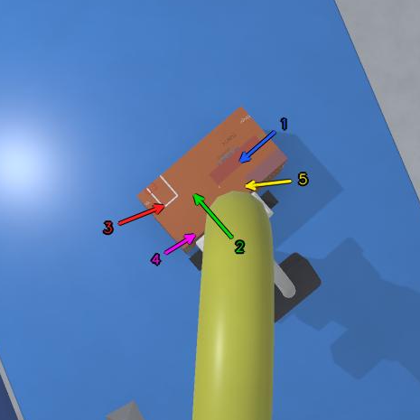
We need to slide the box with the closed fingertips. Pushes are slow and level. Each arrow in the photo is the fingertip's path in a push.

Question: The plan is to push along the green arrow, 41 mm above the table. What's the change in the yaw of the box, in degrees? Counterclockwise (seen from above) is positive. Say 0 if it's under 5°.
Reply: -16
